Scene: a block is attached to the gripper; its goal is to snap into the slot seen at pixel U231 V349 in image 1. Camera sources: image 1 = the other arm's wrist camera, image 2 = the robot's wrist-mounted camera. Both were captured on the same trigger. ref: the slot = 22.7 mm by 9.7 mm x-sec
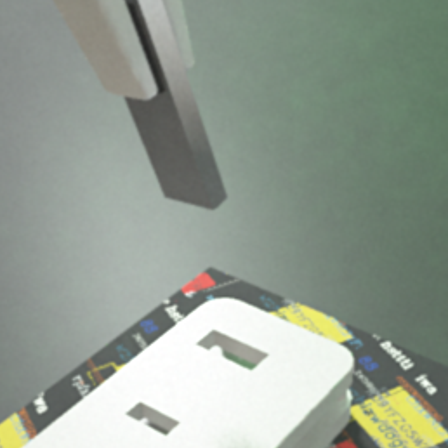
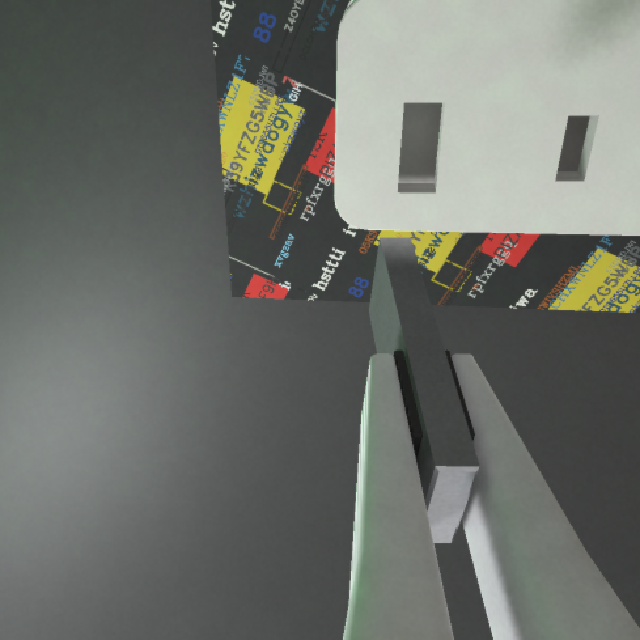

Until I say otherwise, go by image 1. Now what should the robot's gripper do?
Swing the block's rear end 13° to the right, pivoting on its tip. Twist it 3° anticlockwise, as seen from its rear end. Move the block 5 mm to the right and 14 mm toward the viewer. Then push it straight in.
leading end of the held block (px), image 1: (196, 199)
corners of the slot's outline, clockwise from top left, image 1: (193, 344), (213, 328), (270, 354), (251, 371)
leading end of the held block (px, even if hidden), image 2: (388, 274)
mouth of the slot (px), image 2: (420, 149)
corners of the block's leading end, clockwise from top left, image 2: (381, 238), (406, 238), (394, 307), (371, 307)
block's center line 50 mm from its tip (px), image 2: (433, 459)
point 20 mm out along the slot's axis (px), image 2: (423, 176)
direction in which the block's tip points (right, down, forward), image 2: [0.02, -0.68, 0.74]
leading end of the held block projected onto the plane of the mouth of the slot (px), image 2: (388, 201)
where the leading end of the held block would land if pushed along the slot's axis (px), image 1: (211, 322)
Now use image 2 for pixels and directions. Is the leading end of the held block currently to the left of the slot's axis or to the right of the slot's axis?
left
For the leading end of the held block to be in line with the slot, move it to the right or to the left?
right
